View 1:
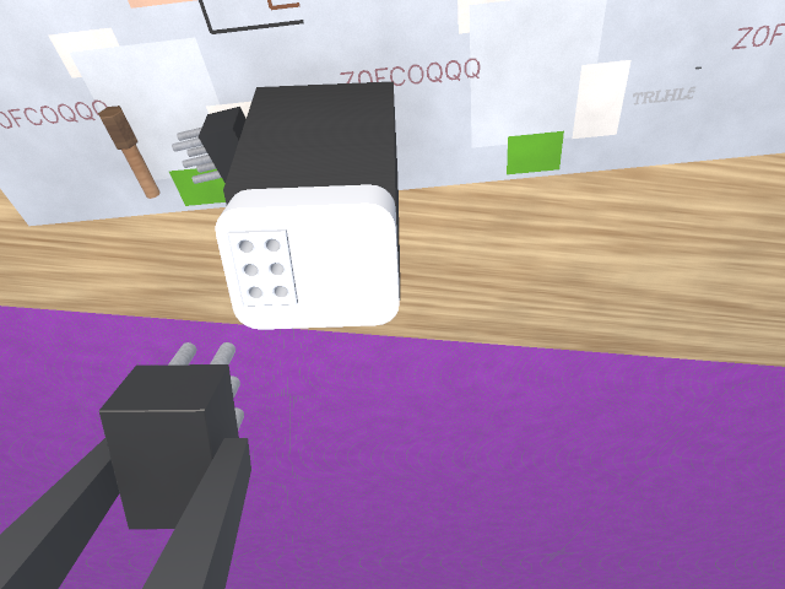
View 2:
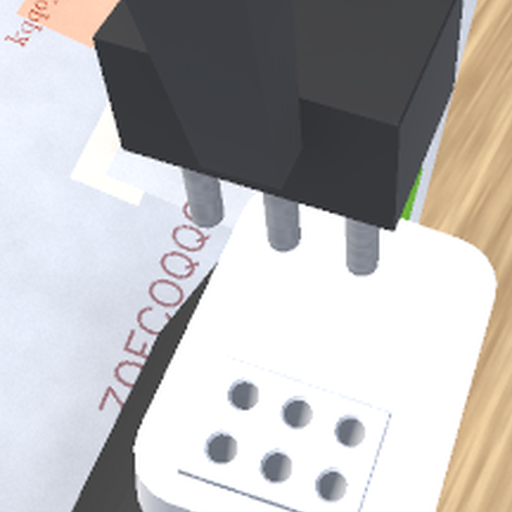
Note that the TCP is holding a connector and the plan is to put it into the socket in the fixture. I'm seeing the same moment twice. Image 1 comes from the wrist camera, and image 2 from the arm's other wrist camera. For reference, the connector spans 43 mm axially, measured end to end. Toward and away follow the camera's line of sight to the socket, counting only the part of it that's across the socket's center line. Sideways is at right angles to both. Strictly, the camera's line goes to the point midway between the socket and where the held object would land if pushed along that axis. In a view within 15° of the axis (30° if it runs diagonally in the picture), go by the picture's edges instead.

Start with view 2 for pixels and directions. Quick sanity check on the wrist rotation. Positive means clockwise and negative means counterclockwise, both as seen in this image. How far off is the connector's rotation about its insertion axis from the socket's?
2°
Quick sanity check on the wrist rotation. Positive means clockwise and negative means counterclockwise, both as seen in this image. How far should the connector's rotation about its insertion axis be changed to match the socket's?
-2°
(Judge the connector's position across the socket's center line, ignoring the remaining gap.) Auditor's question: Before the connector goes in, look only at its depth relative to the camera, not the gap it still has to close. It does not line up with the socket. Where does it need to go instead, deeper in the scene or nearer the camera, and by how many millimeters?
Nearer the camera, 4.0 mm
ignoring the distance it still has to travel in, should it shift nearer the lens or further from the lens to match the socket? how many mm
nearer the lens, 4.0 mm
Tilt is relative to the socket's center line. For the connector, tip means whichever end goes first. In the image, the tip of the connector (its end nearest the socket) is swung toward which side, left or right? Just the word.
right
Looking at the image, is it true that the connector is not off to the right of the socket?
Yes
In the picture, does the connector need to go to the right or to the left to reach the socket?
It needs to go to the right.
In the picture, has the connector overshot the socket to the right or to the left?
It has overshot to the left.
